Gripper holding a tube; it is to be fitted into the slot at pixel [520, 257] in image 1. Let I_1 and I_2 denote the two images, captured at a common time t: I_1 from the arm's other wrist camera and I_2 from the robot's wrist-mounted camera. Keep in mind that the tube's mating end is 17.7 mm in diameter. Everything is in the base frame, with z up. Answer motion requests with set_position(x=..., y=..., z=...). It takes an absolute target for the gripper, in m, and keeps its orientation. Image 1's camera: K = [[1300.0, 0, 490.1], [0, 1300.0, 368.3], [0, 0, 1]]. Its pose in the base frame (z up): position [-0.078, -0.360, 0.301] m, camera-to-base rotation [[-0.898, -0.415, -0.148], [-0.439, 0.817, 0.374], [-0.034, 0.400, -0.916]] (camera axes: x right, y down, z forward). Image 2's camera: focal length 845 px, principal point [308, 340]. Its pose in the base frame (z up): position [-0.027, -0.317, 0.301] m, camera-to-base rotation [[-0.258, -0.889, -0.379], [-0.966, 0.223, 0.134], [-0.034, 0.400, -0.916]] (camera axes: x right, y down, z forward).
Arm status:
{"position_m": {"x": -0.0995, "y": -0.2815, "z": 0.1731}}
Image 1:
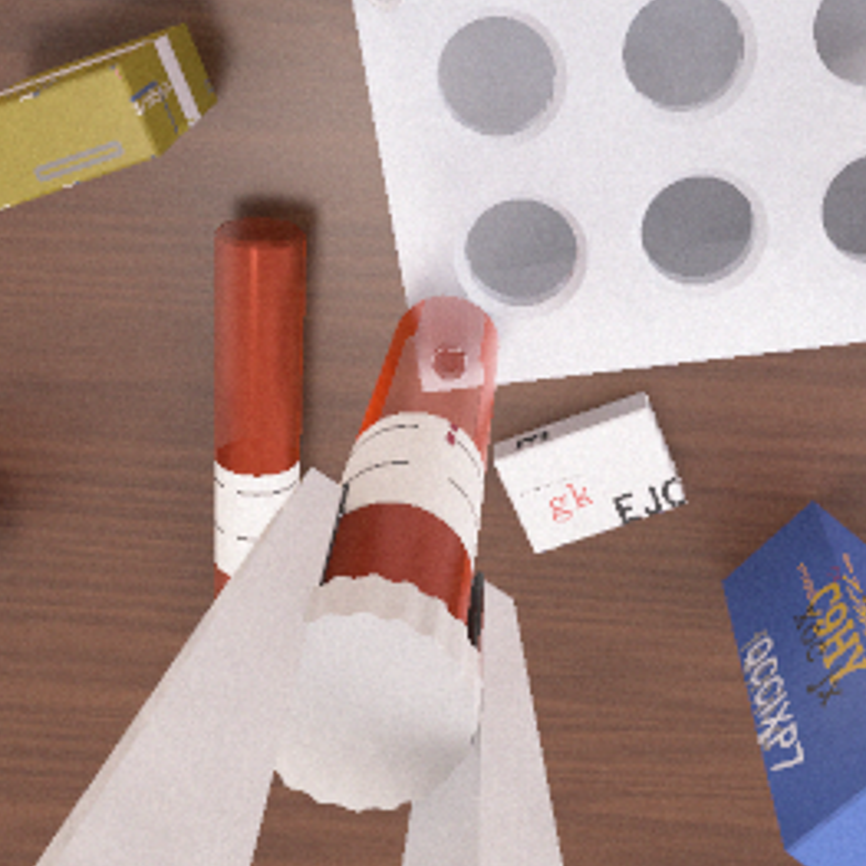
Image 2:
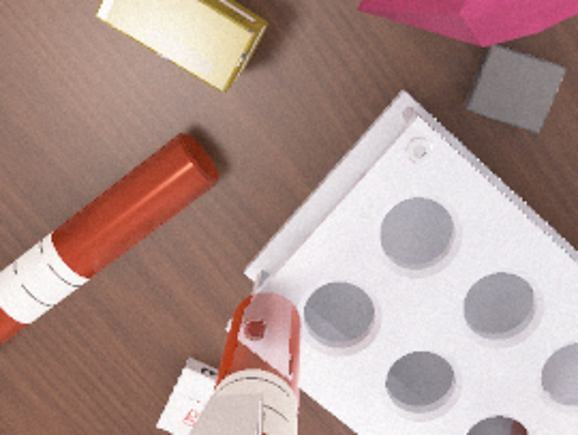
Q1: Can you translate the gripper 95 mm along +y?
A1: set_position(x=-0.0995, y=-0.1865, z=0.1731)
